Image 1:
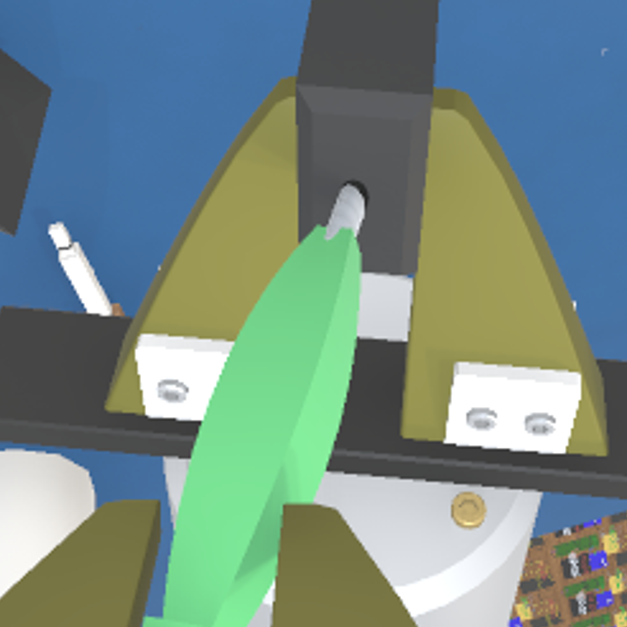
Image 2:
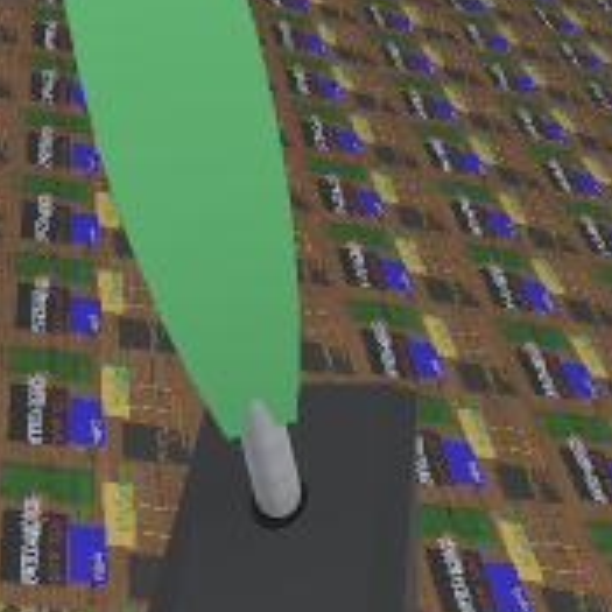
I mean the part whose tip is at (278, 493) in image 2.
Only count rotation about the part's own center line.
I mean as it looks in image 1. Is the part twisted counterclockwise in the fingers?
Yes

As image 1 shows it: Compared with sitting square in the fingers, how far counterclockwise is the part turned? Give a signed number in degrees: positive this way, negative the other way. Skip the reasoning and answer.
14
